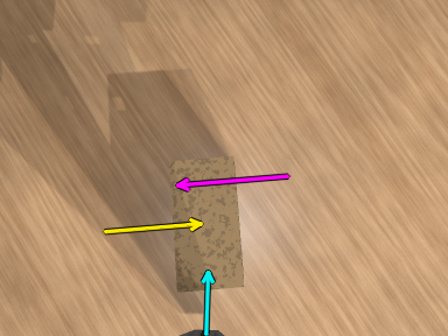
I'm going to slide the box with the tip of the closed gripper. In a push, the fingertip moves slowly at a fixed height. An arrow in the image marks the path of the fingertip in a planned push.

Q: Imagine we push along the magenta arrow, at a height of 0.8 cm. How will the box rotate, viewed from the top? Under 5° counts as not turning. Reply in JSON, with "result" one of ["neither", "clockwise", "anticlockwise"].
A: {"result": "anticlockwise"}
